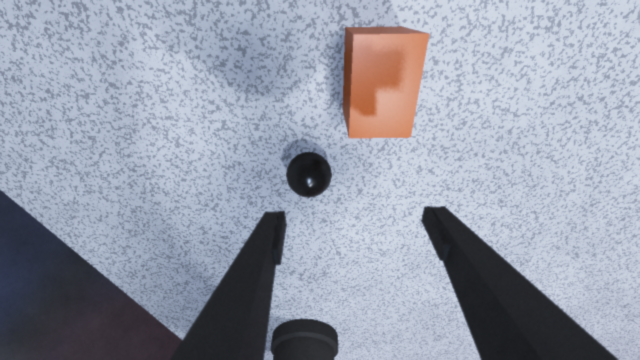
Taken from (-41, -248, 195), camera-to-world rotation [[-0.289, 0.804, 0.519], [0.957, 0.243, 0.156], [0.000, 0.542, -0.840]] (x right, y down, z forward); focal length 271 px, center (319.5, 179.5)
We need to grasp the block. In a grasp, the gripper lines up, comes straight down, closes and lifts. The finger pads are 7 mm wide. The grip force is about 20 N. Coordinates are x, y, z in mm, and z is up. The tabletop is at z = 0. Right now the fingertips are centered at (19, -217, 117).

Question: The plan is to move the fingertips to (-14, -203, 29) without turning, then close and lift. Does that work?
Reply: Yes

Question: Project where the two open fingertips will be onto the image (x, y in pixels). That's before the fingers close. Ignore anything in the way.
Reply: (336, 84) and (422, 81)

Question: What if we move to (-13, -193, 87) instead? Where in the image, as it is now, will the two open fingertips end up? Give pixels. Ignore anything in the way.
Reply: (365, 128) and (487, 123)

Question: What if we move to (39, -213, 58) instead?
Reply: (294, 179) and (379, 176)

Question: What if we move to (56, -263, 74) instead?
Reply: (198, 198) and (289, 195)
